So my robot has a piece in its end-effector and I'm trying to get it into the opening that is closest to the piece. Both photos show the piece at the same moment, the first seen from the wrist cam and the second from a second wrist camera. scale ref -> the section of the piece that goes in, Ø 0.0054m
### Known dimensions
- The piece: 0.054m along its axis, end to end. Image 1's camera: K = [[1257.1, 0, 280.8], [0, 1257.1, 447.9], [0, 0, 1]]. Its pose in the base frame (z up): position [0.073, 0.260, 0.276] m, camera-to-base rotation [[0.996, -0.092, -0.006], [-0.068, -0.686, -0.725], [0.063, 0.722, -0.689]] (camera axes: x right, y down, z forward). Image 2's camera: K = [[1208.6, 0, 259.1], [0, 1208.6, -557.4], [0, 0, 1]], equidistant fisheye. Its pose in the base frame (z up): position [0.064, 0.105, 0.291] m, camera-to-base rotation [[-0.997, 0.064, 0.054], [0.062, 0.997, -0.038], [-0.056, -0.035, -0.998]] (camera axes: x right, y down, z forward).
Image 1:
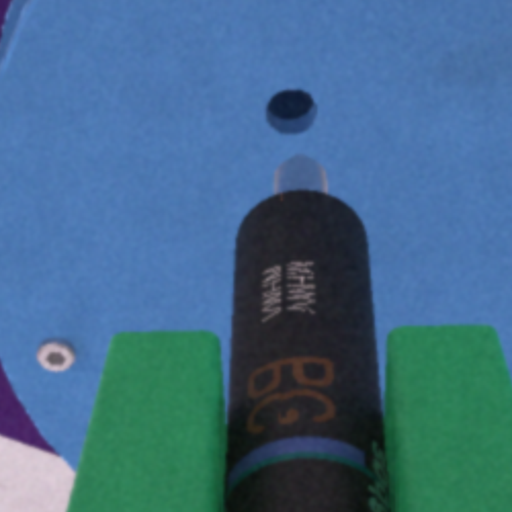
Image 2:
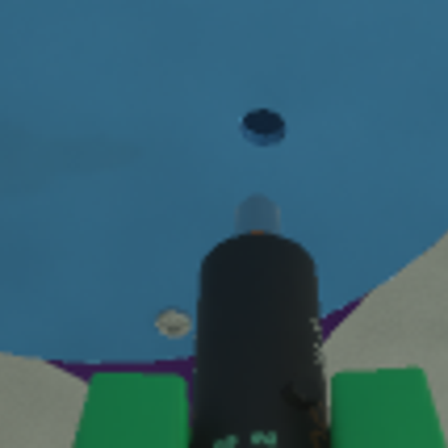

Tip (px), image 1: (300, 166)
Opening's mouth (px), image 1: (291, 112)
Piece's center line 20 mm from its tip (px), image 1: (302, 285)
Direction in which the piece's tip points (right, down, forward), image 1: [0.00, -0.70, 0.72]
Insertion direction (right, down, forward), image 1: [-0.06, -0.72, 0.69]
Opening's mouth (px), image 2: (262, 128)
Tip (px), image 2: (257, 202)
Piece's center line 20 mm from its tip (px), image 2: (258, 310)
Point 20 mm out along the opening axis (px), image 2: (253, 214)
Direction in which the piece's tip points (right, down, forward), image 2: [-0.01, 0.00, 1.00]
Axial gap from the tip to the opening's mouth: 14.0 mm
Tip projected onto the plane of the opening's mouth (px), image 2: (263, 143)
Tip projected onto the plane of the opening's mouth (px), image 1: (290, 93)
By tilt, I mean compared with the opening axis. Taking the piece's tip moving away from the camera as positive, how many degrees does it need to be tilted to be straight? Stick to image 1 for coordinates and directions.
-3°
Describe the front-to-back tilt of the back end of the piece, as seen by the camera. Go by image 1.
Leaning toward the camera
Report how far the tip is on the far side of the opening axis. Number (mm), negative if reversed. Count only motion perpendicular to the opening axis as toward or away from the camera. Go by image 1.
-2.3
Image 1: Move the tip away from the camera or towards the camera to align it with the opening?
Away
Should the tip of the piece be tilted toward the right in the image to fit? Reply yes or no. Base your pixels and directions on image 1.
no
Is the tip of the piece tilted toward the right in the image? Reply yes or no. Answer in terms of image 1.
yes
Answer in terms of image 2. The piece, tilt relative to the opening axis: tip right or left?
Left
